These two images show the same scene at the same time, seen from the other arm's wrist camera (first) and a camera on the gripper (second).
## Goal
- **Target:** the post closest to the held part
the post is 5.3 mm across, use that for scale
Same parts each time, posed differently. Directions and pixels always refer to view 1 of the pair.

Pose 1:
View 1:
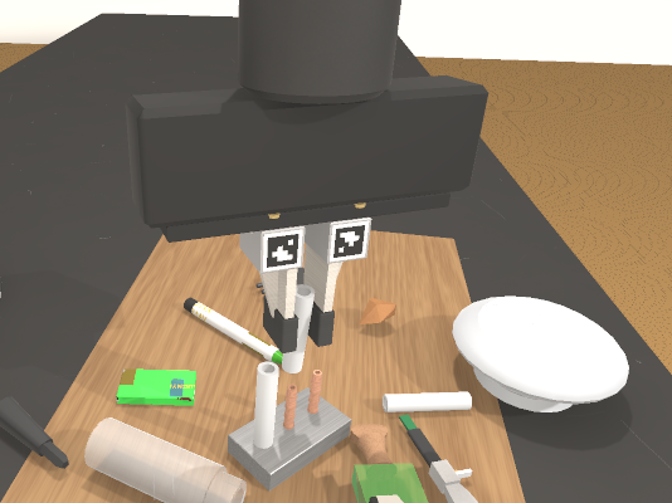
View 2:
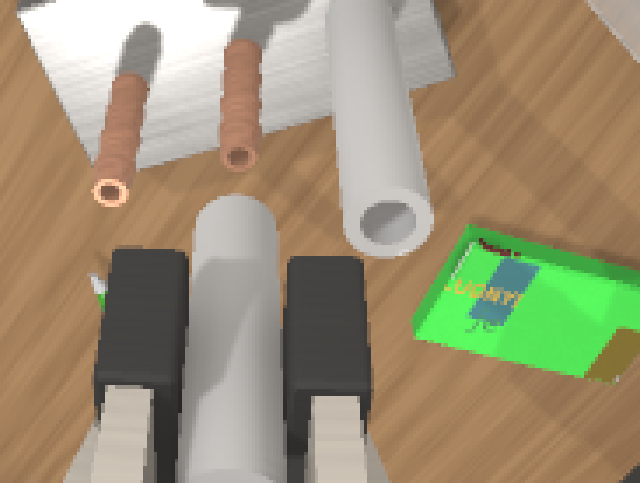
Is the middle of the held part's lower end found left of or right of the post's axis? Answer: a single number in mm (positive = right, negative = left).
-1.3
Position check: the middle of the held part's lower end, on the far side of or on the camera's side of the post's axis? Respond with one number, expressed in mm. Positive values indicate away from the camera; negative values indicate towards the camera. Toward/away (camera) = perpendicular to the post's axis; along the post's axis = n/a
2.6

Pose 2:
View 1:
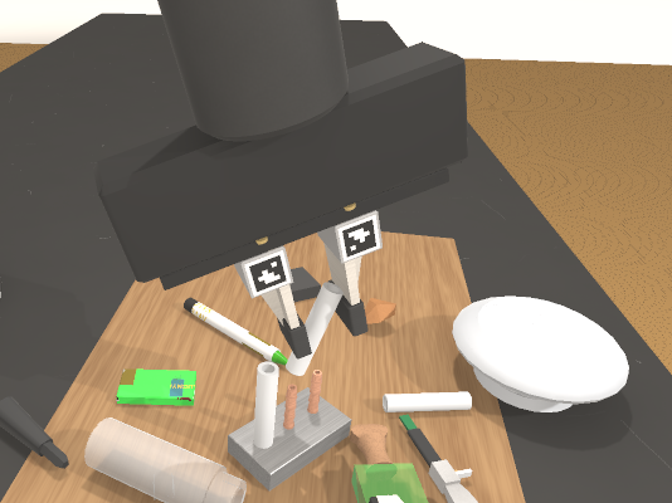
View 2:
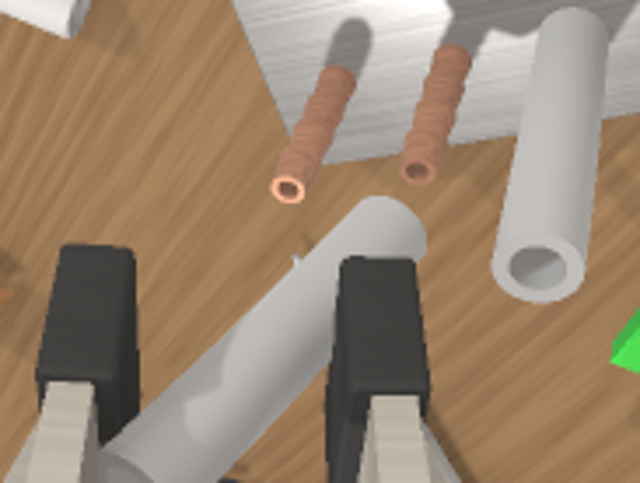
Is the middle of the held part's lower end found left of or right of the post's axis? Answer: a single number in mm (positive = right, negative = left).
0.3
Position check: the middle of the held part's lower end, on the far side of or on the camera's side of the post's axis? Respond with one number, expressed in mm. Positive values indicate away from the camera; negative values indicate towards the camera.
1.7
